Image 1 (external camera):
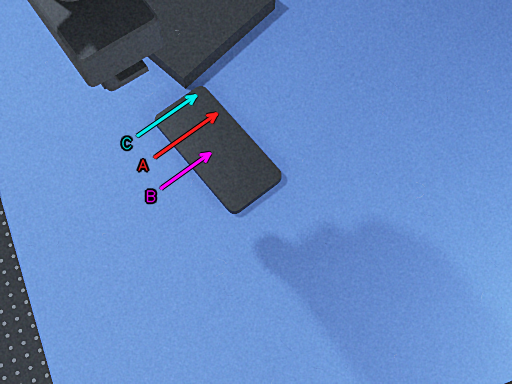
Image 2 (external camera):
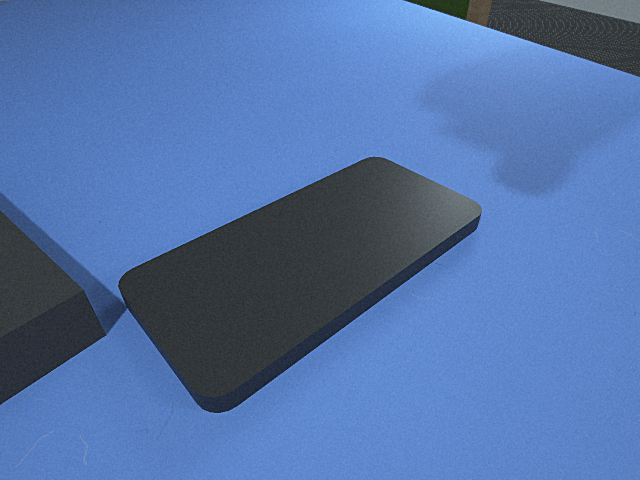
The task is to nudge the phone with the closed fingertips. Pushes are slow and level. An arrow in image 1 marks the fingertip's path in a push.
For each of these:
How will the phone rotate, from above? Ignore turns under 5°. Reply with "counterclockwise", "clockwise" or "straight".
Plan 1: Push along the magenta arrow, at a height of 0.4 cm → straight
